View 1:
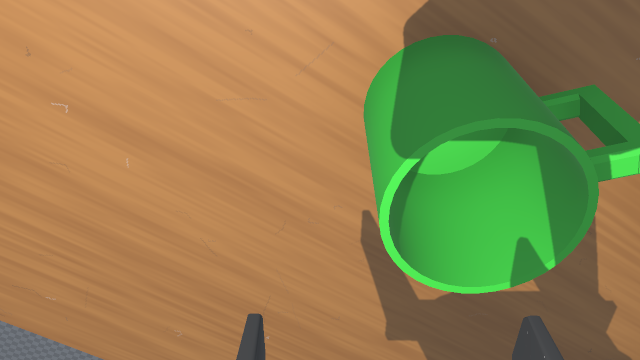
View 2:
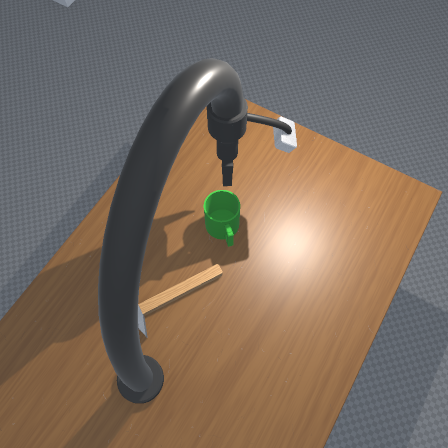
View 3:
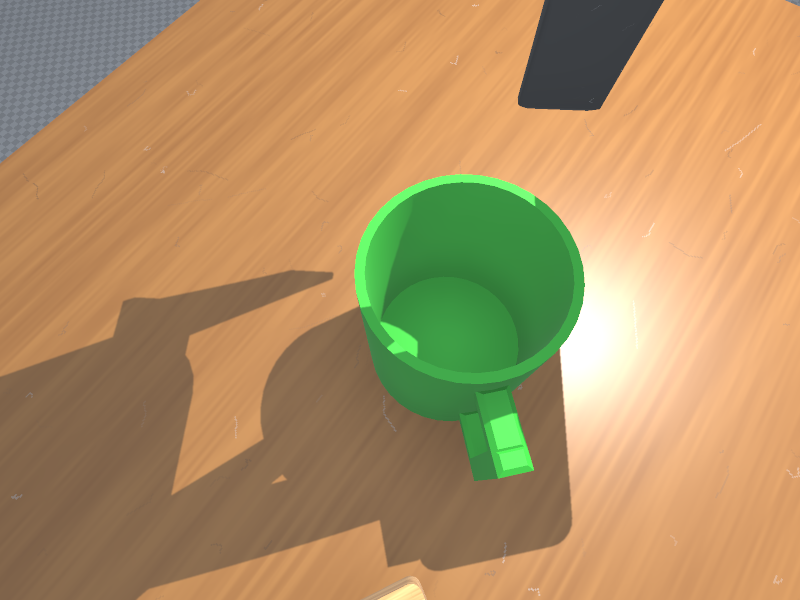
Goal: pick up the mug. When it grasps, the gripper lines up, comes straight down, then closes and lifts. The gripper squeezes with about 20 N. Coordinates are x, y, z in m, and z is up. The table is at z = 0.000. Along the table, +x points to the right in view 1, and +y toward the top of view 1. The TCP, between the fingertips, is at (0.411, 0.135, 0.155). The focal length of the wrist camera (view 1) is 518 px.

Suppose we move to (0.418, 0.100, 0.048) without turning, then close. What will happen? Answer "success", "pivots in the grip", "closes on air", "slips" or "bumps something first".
success

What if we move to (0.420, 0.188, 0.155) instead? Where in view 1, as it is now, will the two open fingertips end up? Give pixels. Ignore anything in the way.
(296, 149) and (622, 152)

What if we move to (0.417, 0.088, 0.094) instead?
(303, 297) and (461, 298)
